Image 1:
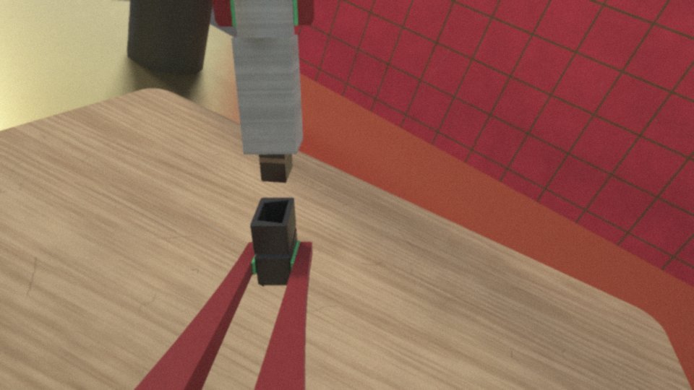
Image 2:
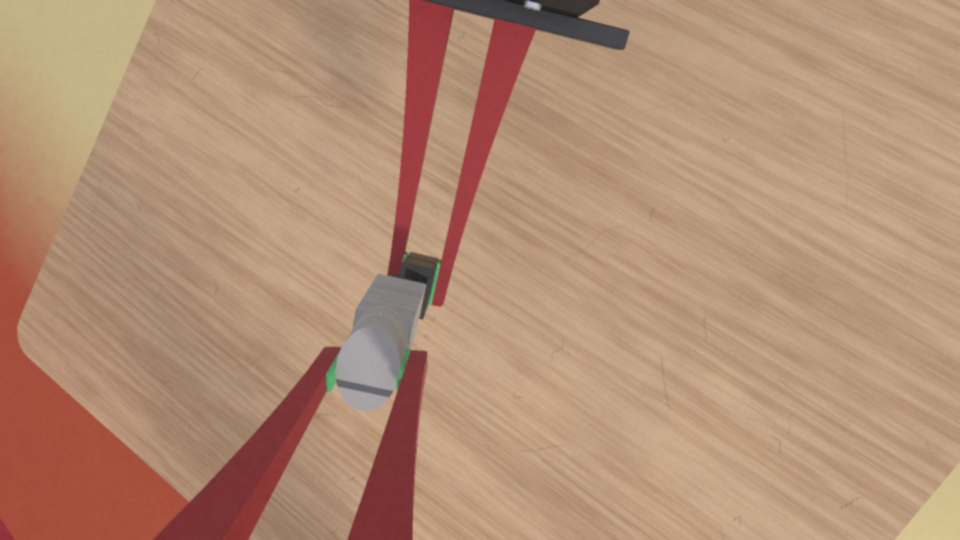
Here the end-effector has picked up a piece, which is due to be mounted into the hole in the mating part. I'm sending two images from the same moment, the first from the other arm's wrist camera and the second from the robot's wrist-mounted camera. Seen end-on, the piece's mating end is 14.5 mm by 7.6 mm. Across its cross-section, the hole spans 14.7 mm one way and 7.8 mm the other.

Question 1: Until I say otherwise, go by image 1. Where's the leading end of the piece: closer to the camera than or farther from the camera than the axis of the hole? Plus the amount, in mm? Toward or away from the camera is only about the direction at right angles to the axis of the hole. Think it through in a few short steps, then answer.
Image 1: tip at [277, 175], hole at [273, 211]
Image 2: tip at [401, 295], hole at [412, 291]
Let g be the gap along the axis, d the offset away from image 1's camera, and s the offset to the right in image 1
s ≈ 2.3 mm
In image 1 it looks 10.6 mm out along the axis: 0.87 g + 0.49 d = 10.6
In image 2 it looks 2.9 mm out along the axis: 0.24 g + 0.88 d + 0.42 s = 2.9
Solving: g = 12.9 mm, d = -1.3 mm
Answer: Closer, 1.3 mm
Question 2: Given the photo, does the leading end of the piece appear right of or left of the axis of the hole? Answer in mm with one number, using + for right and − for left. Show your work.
Tip at [277, 175], hole at [273, 211]
Gap along the axis ≈ 13.0 mm
Pushed straight in, it lands at [280, 212]
Its miss has a component of 7.4 px right
Scale that way ≈ 3.18 px/mm
Offset = 7.4 / 3.18 = 2.3 mm
Answer: 2.3
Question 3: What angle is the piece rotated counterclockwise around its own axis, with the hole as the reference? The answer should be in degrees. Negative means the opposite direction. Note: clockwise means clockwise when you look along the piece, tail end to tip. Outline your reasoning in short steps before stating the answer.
Across its tip, its midline runs from [265, 175] to [289, 175]
Matched to the hole, that would run from [265, 175] to [289, 175]
So it's rolled about 0°
Answer: 0
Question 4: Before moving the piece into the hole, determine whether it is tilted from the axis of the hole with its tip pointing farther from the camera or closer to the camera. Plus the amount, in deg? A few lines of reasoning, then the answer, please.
Tip at [277, 175]
30 mm back along its center line: [269, 73]
If it were straight, that would be at [267, 75]
The difference has a component of 2.5 px farther from the camera
At about 0.79 px/mm, that's 2.5 / 0.79 = 3.2 mm
Its tail end leans asin(3.2 / 30) = 6° that way, so its tip points closer to the camera
Answer: Closer, 6°
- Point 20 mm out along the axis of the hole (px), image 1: [267, 152]
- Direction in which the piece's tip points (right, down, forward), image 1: [0.01, 0.93, 0.37]
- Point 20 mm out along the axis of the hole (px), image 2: [405, 305]
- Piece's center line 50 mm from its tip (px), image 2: [371, 361]
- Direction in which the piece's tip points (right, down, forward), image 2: [0.02, -0.28, 0.96]
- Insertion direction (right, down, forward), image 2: [0.00, -0.18, 0.98]
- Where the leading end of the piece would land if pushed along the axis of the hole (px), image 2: [406, 286]
